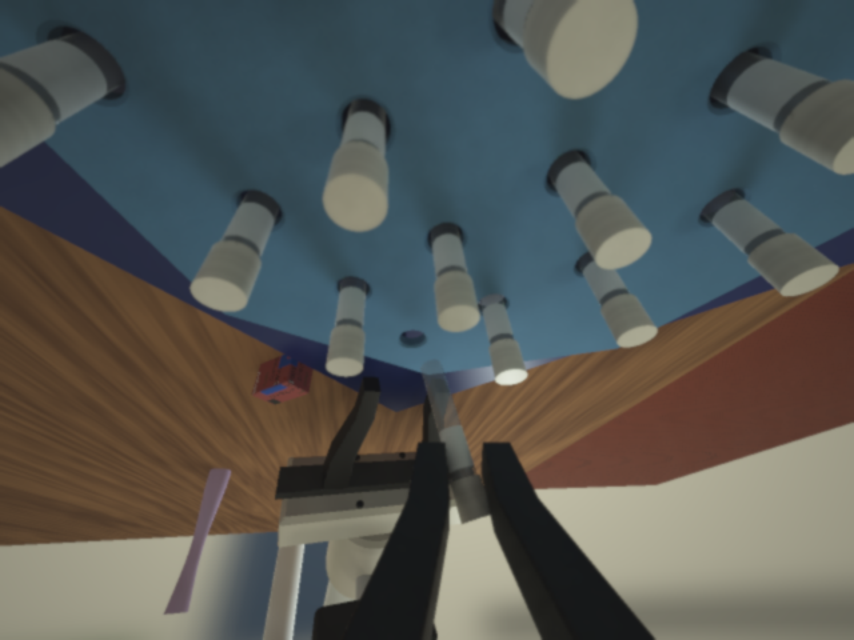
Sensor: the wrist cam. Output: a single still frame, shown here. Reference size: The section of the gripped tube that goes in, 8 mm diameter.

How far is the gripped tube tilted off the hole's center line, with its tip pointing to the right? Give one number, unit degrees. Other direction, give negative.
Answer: -11

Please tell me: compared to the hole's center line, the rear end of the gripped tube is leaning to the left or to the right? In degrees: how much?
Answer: 11° right

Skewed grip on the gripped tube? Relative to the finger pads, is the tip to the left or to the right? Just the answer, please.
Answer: Left

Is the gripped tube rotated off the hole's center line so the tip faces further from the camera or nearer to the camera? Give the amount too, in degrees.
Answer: 4° nearer

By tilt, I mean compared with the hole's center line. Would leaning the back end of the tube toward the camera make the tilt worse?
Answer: No

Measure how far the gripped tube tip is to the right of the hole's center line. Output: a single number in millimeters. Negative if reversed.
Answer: 6.4

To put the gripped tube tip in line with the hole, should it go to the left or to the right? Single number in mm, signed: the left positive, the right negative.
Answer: 6.4
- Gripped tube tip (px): (430, 364)
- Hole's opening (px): (412, 339)
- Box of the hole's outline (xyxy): [399, 331, 425, 346]
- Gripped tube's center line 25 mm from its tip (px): (450, 429)
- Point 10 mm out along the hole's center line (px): (413, 361)
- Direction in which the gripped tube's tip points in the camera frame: [-0.26, -0.80, 0.55]
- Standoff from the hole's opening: 11.5 mm
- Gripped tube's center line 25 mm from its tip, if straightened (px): (436, 430)
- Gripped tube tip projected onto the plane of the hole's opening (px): (428, 339)
